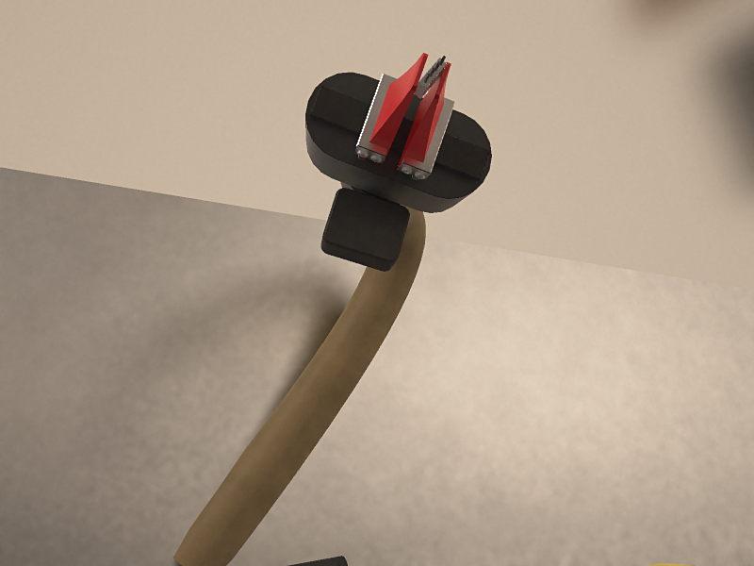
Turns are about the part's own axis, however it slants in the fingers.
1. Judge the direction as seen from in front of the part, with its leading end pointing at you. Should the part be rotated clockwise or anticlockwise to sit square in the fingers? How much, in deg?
21° anticlockwise
